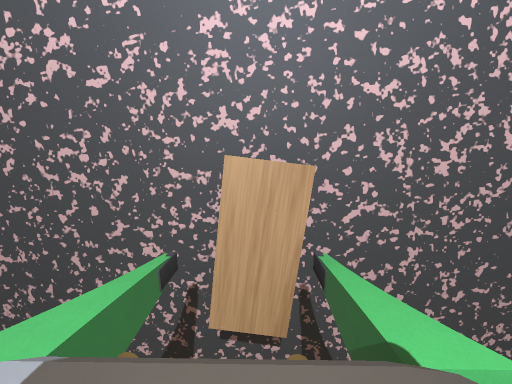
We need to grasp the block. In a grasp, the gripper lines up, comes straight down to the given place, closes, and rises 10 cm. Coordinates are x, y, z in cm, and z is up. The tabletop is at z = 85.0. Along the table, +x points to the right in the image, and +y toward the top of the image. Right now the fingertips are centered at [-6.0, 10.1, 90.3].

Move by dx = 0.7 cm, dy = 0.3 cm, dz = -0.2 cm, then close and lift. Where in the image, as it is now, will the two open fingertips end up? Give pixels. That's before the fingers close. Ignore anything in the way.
[188, 254] and [323, 254]

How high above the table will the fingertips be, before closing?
5.1 cm

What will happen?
The fingers miss it, and close on air.

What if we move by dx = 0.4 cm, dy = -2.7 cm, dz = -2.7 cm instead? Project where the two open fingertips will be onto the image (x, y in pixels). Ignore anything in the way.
[199, 274] and [306, 274]

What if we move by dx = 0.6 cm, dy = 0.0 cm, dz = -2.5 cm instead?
[199, 243] and [311, 242]

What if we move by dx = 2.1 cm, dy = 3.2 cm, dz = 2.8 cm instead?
[191, 228] and [381, 227]
